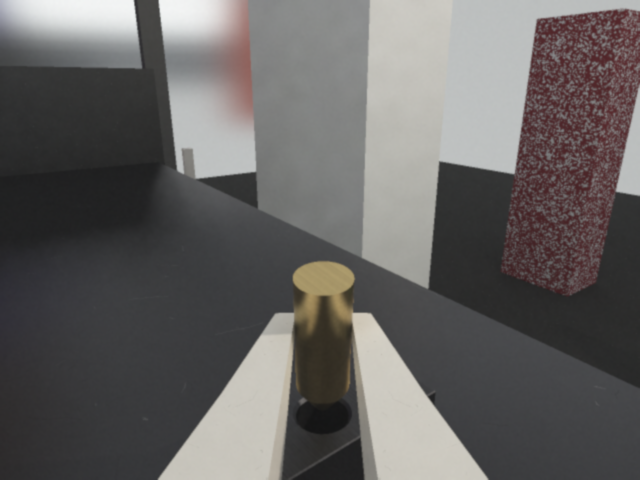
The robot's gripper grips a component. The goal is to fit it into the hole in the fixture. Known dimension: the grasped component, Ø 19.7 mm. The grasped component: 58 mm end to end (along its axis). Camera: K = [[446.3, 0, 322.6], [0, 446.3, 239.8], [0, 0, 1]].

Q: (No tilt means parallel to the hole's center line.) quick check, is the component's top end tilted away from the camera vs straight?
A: no
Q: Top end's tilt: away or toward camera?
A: toward
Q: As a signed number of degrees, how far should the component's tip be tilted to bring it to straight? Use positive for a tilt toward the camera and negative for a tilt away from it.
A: +10°
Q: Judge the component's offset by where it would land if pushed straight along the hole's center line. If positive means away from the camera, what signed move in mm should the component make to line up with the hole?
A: -1.5 mm
